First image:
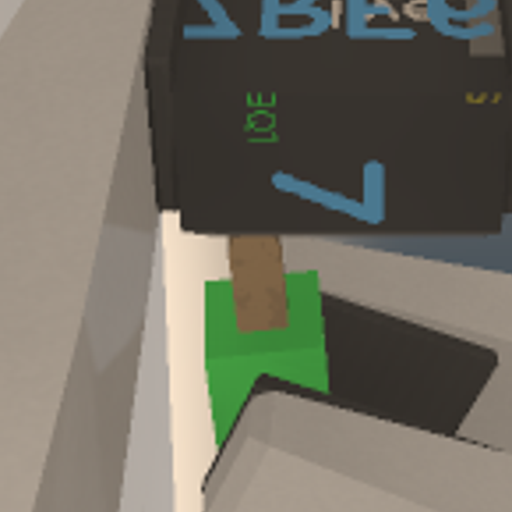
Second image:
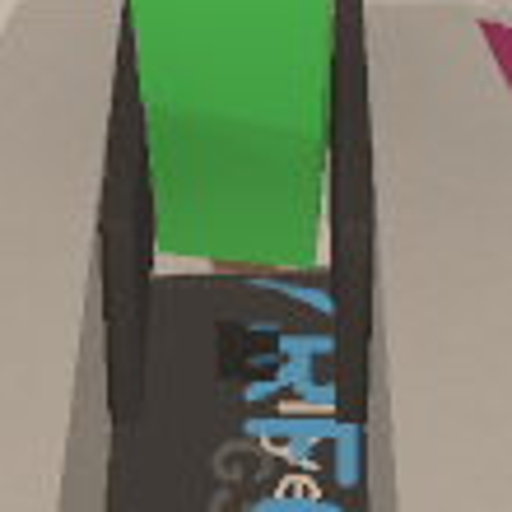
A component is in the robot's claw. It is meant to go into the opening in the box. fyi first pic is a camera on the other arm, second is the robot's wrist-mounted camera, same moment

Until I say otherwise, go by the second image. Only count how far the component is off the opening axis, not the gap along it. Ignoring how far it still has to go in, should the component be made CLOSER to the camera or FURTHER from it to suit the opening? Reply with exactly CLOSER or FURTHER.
CLOSER
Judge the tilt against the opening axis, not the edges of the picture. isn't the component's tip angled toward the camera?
no
